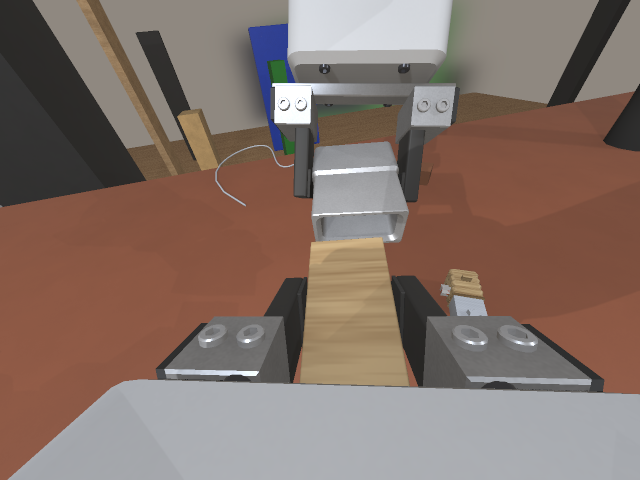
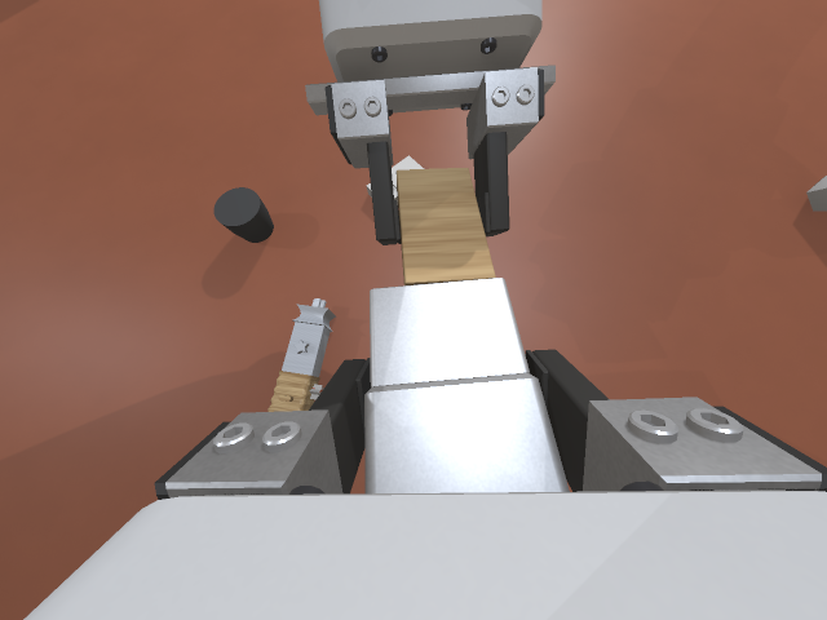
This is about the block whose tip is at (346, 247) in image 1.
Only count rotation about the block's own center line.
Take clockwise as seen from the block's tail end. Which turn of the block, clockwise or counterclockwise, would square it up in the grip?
Clockwise
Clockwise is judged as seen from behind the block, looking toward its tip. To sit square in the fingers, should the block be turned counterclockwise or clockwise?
Clockwise
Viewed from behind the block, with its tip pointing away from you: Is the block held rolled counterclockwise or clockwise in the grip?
Counterclockwise
